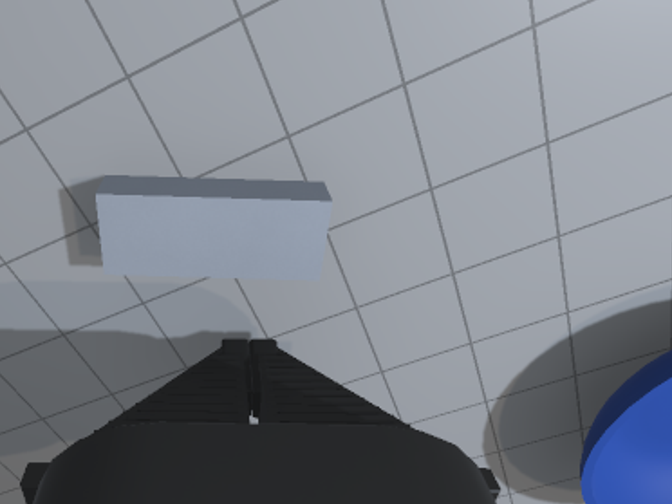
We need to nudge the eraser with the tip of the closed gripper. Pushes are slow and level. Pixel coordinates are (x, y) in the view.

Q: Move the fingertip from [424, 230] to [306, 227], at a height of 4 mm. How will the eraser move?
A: It slides along with almost no turn.
